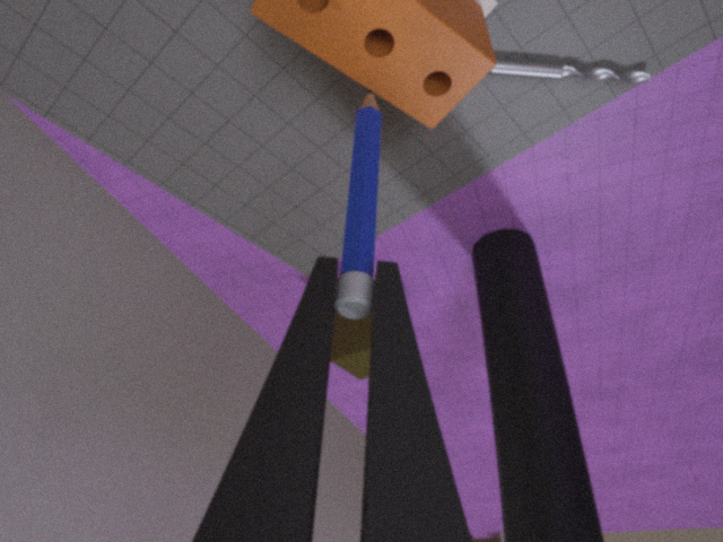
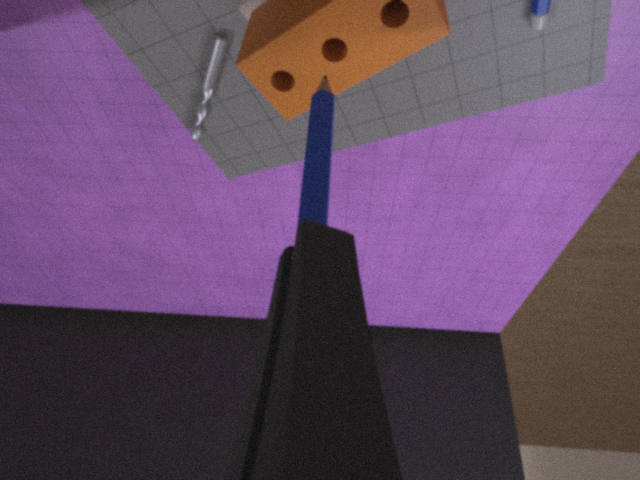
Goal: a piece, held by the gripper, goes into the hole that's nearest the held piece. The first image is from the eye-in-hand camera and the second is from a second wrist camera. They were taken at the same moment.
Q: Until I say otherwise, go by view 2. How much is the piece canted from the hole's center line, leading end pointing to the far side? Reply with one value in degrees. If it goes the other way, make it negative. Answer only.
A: +2
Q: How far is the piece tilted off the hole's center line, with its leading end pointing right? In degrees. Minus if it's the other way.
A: -1
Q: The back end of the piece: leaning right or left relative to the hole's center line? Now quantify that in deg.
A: right, 1°
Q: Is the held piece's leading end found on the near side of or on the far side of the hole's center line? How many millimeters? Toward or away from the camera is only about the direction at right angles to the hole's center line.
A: near side, 4.2 mm
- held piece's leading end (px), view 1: [370, 90]
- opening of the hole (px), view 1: [379, 43]
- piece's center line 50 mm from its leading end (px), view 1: [363, 182]
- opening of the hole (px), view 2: [334, 50]
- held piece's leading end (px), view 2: [325, 75]
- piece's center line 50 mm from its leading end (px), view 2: [318, 157]
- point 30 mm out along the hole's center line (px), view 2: [330, 90]
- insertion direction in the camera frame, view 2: [0.07, -0.81, 0.58]
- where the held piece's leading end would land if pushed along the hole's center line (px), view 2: [328, 41]
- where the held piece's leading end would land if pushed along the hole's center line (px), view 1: [370, 52]
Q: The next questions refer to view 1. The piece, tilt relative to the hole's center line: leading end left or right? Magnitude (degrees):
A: right, 2°
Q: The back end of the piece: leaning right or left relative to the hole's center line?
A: left
